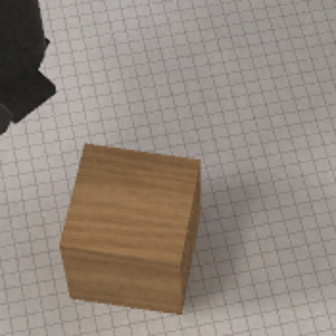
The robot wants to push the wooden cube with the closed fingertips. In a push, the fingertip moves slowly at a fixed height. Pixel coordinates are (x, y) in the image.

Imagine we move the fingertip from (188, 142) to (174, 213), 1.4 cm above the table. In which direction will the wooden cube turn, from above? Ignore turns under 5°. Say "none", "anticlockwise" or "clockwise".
clockwise

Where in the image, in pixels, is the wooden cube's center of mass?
(134, 230)
